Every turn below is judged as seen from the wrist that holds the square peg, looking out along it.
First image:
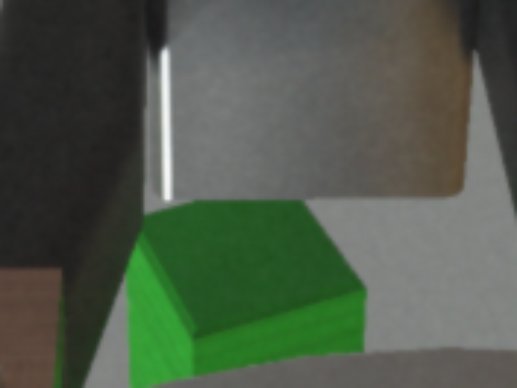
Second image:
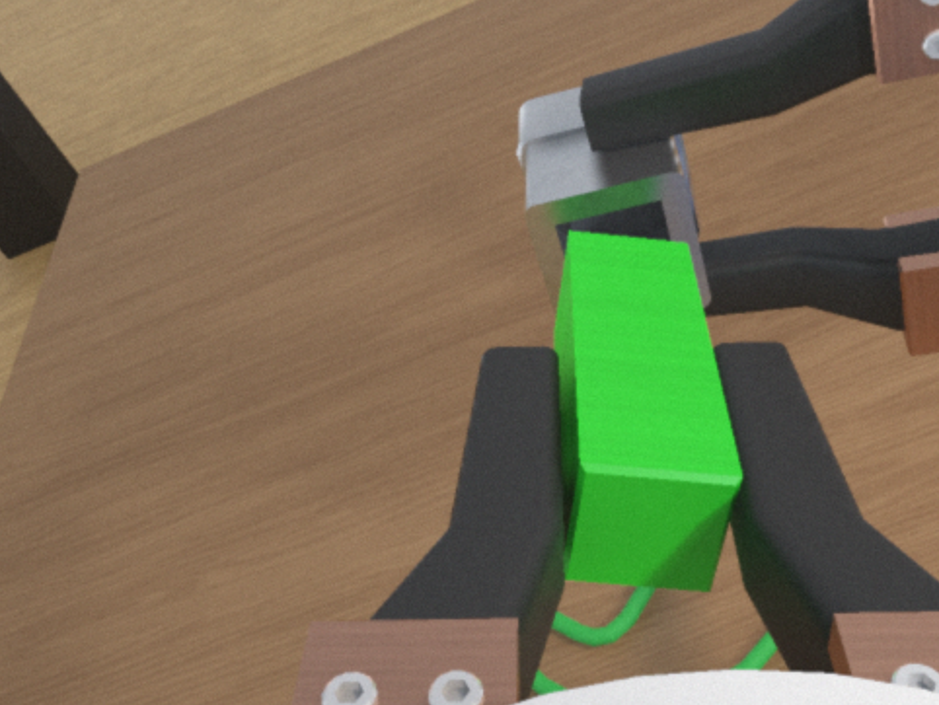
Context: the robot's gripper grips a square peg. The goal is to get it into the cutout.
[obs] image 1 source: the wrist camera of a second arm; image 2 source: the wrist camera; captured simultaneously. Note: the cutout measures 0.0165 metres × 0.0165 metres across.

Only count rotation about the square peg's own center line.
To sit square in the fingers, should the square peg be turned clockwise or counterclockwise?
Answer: counterclockwise
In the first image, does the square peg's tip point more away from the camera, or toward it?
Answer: toward
